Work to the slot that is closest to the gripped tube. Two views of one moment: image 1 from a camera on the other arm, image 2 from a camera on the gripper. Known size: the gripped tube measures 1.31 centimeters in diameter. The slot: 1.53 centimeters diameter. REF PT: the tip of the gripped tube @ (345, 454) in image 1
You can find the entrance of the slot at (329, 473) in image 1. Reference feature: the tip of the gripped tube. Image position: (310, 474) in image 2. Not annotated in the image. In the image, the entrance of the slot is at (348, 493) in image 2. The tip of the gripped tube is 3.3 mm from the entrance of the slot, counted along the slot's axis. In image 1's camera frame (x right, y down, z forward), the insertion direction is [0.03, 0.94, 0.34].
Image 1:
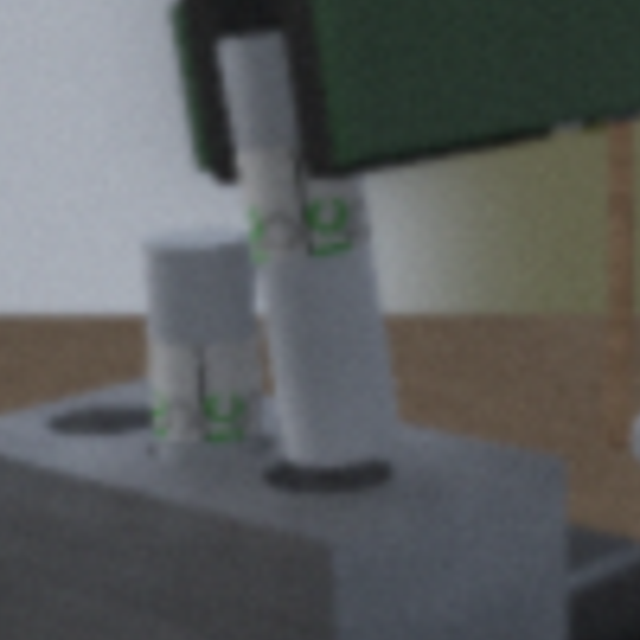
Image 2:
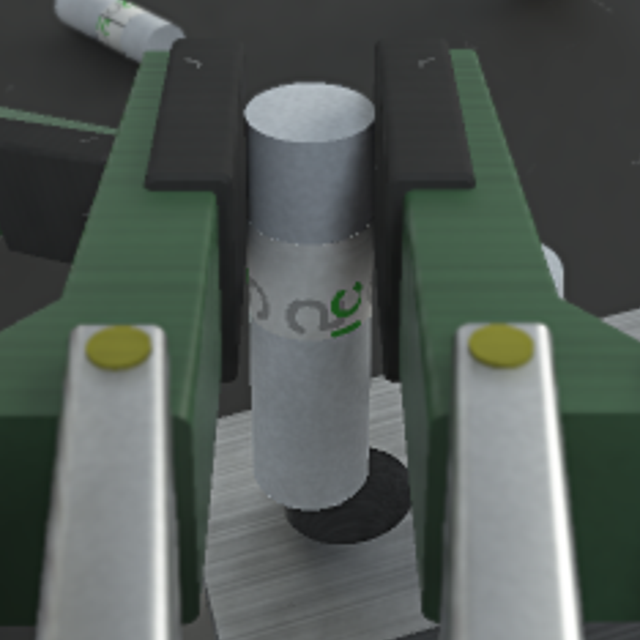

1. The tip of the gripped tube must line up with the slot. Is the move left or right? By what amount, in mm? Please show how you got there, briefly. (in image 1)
Leading end at (345, 454), slot at (329, 473)
Gap along the axis ≈ 3.3 mm
Pushed straight in, it lands at (346, 481)
Its miss has a component of 16.3 px right
Scale that way ≈ 8.75 px/mm
Offset = 16.3 / 8.75 = 1.9 mm
Answer: left, 1.9 mm

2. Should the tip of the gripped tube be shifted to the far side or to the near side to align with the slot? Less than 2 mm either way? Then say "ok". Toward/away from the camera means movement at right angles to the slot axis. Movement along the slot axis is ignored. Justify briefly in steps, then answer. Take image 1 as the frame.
Image 1: leading end at (345, 454), slot at (329, 473)
Image 2: leading end at (310, 474), slot at (348, 493)
Let g be the gap along the axis, d the offset away from image 1's camera, and s the offset to the right in image 1
s ≈ 1.9 mm
In image 1 it looks 2.1 mm out along the axis: 0.96 g + 0.29 d = 2.1
In image 2 it looks -3.9 mm across the axis (right is positive): 0.8 d - 0.59 s = -3.9
Solving: g = 3.2 mm, d = -3.5 mm
Answer: far side

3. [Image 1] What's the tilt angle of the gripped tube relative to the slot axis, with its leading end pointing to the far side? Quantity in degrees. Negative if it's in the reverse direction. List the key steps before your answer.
If it were straight, the gripped tube would be seen about 74° from end-on
It's seen about 78° from end-on
Its top leans 78 - 74 = 4° to the far side, so its leading end points to the near side
Answer: -4

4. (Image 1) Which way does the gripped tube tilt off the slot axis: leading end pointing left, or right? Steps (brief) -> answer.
Leading end at (345, 454)
30 mm back along its center line: (303, 186)
If it were straight, that would be at (333, 185)
The difference has a component of 30.8 px left
At about 9.27 px/mm, that's 30.8 / 9.27 = 3.3 mm
Its top leans asin(3.3 / 30) = 6° that way, so its leading end points right
Answer: right
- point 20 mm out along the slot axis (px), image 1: (321, 301)
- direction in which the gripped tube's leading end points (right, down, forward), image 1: [0.15, 0.95, 0.27]
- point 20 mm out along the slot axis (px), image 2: (328, 357)
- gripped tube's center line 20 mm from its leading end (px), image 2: (310, 327)
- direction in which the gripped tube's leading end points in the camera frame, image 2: [0.00, 0.90, 0.43]
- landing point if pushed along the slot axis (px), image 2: (314, 495)
